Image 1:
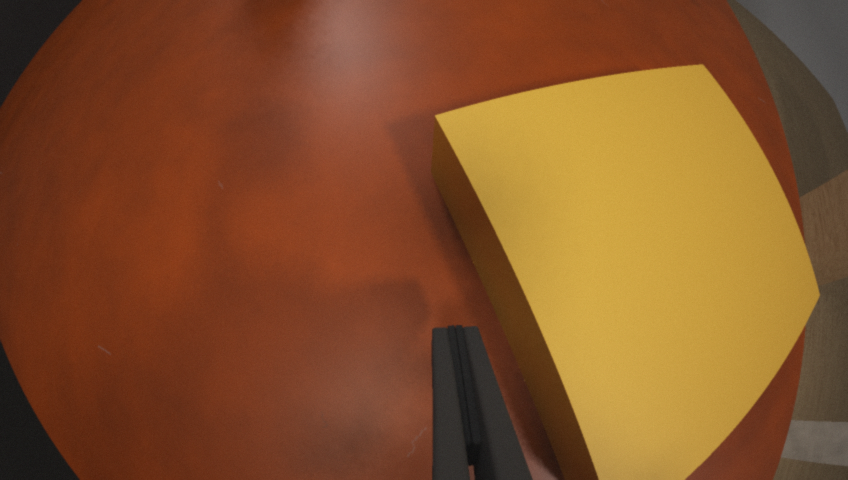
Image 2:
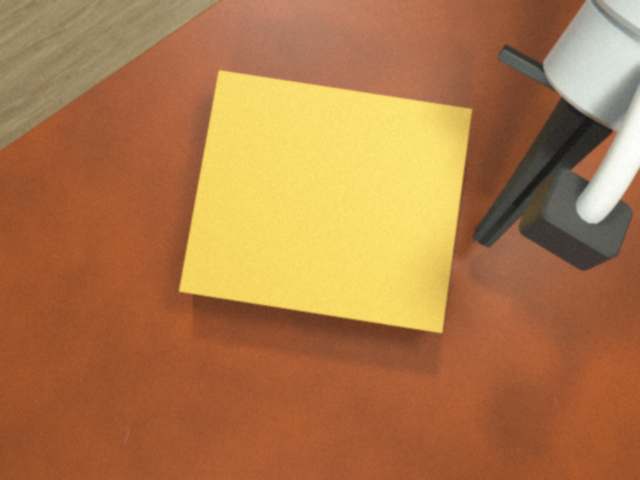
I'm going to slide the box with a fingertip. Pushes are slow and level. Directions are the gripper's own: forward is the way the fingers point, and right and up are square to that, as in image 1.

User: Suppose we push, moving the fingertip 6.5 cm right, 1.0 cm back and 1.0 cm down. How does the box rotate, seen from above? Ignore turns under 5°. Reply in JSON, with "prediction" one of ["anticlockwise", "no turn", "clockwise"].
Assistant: {"prediction": "anticlockwise"}
